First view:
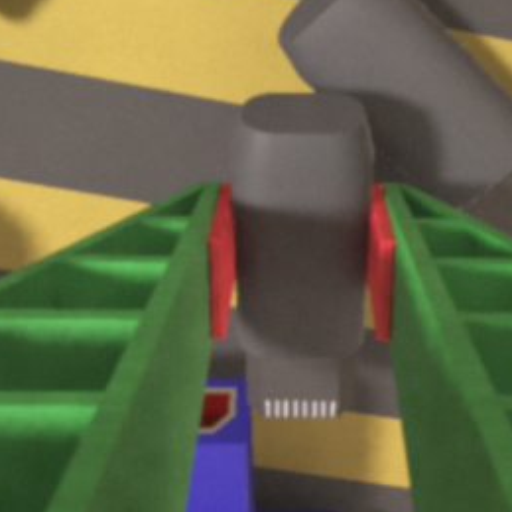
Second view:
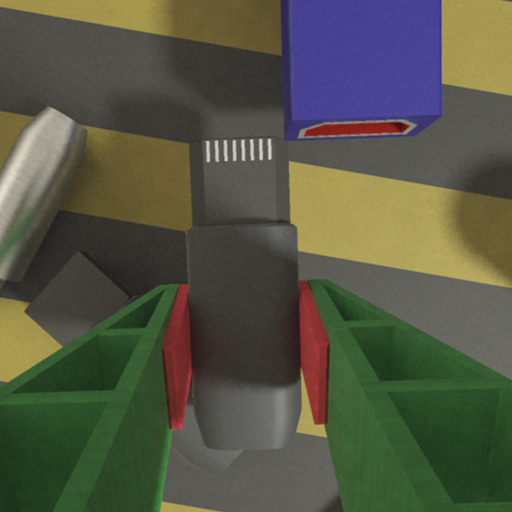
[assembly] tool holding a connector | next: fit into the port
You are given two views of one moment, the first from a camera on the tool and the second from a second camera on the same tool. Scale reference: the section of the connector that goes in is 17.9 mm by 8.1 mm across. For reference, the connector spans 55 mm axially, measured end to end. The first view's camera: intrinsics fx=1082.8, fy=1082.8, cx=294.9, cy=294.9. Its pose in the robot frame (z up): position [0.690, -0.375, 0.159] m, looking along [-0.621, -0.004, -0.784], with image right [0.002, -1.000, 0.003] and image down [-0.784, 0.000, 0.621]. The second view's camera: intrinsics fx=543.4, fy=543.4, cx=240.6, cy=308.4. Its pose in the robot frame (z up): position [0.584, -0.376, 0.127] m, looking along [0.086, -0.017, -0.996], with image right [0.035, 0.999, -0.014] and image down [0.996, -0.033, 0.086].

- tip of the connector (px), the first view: (300, 401)
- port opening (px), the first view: (174, 410)
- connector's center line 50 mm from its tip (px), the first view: (302, 144)
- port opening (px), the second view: (357, 129)
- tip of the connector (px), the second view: (238, 142)
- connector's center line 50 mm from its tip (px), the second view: (247, 412)
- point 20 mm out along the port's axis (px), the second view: (359, 241)
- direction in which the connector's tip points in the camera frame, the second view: [-0.03, -1.00, -0.09]
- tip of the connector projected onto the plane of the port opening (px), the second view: (238, 134)
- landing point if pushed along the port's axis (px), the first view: (300, 407)

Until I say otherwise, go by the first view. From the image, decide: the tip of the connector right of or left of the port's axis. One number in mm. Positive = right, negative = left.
21.3

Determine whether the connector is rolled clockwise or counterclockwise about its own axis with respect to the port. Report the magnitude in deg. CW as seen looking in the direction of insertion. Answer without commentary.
clockwise, 1°

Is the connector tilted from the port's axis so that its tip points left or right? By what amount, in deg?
0°

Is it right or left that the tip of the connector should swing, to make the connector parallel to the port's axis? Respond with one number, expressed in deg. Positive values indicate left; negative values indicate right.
0

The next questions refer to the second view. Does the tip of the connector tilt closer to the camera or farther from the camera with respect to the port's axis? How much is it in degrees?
0°
